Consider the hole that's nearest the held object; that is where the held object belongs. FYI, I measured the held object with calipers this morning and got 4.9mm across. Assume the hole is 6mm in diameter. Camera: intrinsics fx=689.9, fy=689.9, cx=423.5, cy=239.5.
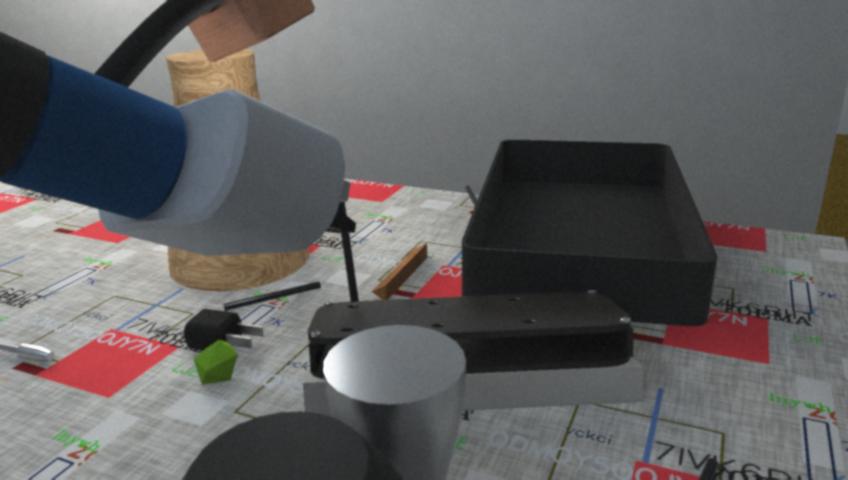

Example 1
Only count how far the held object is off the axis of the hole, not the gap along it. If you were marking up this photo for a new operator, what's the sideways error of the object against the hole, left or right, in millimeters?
Right, 1.2 mm

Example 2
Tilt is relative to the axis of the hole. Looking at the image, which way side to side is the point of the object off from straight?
Right

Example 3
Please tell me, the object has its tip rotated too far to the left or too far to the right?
Too far to the right.

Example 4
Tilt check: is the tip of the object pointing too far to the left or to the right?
right

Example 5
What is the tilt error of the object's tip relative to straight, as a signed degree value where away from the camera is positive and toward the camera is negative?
-6°
